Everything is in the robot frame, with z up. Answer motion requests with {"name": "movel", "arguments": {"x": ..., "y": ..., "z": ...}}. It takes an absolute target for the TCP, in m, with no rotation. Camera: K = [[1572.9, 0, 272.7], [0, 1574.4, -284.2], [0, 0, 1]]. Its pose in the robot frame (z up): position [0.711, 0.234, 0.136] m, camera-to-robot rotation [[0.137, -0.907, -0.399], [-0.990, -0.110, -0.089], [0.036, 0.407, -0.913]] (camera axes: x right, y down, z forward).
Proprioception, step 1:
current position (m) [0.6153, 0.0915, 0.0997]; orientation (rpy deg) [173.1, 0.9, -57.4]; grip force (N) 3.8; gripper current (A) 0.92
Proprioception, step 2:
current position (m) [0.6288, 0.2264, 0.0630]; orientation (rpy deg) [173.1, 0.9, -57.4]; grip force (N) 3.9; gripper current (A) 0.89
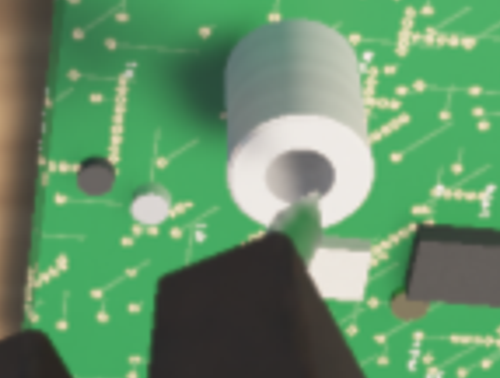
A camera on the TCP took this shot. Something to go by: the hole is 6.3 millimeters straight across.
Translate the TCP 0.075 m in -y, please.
{"name": "movel", "arguments": {"x": 0.6288, "y": 0.1514, "z": 0.0630}}

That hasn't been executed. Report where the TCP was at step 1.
[0.6153, 0.0915, 0.0997]

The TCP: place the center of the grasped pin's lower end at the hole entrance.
{"name": "movel", "arguments": {"x": 0.6247, "y": 0.2267, "z": 0.0561}}
